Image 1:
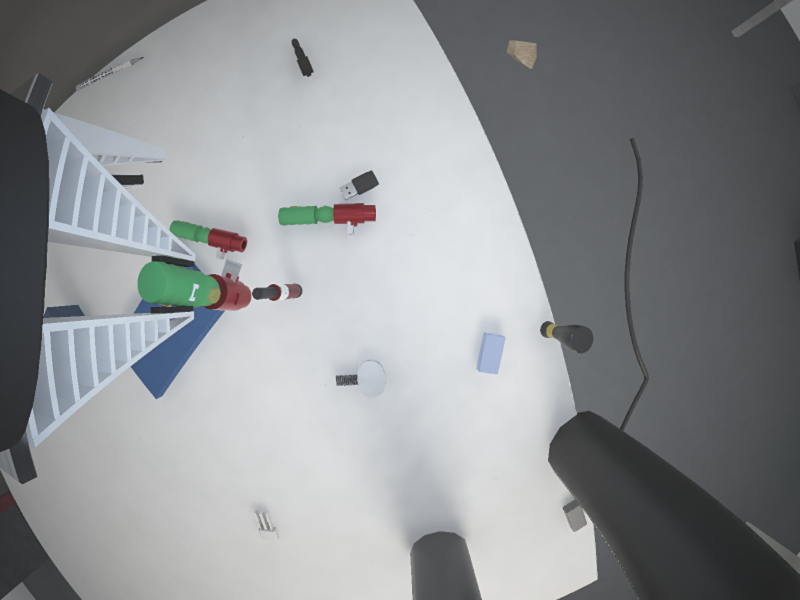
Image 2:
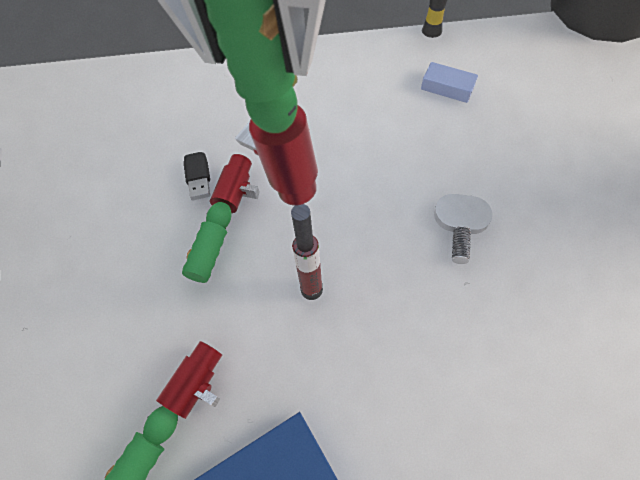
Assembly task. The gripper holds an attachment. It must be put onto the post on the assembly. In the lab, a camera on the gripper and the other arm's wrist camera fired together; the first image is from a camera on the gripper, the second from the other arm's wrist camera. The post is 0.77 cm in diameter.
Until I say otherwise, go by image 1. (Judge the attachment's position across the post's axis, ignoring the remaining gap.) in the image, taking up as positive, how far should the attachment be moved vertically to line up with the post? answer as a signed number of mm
+0.8 mm
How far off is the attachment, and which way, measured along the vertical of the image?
0.8 mm toward the bottom
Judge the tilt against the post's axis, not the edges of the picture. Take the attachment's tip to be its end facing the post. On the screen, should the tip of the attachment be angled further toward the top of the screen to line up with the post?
Yes
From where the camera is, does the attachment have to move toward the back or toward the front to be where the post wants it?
front
